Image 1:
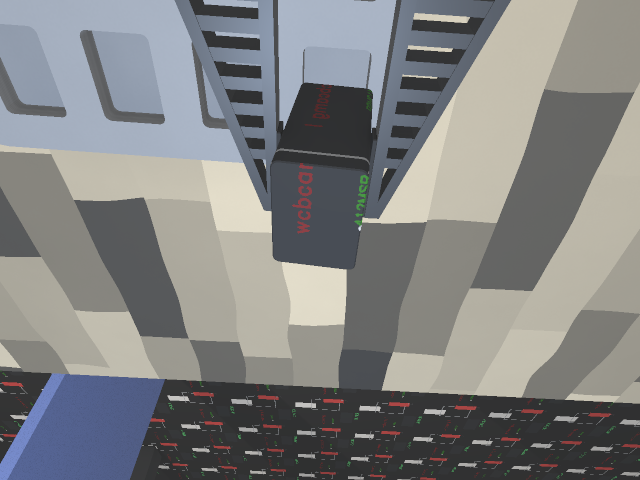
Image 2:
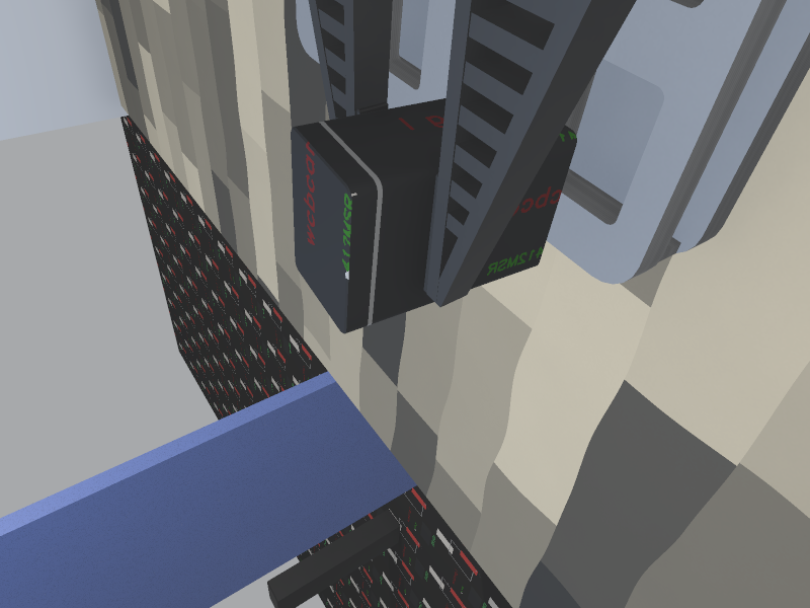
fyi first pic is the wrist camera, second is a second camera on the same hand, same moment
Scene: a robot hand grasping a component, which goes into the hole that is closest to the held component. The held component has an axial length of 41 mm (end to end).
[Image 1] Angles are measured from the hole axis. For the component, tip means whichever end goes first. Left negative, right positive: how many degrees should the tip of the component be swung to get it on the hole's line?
-4°

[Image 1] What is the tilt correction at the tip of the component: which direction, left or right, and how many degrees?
Left, 4°

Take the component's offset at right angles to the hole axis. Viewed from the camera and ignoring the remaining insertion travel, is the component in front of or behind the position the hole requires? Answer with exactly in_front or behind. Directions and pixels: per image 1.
behind
